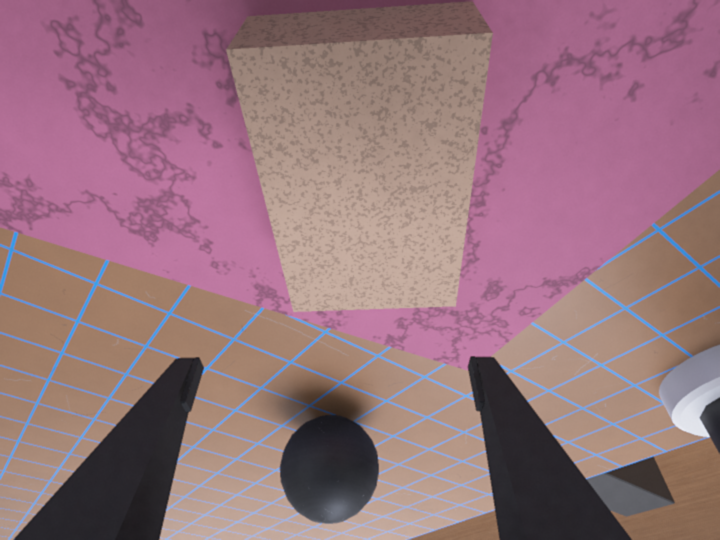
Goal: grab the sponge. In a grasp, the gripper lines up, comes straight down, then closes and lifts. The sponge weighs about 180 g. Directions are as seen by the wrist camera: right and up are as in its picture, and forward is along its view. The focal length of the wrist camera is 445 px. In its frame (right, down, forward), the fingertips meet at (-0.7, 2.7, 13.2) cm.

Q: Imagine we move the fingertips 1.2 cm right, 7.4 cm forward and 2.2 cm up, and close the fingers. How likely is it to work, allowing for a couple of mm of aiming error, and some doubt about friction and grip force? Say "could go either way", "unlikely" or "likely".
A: could go either way

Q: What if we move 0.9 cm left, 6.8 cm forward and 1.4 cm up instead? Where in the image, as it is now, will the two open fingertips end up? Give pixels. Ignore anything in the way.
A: (235, 298) and (410, 297)

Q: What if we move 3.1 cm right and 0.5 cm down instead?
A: (305, 379) and (572, 378)
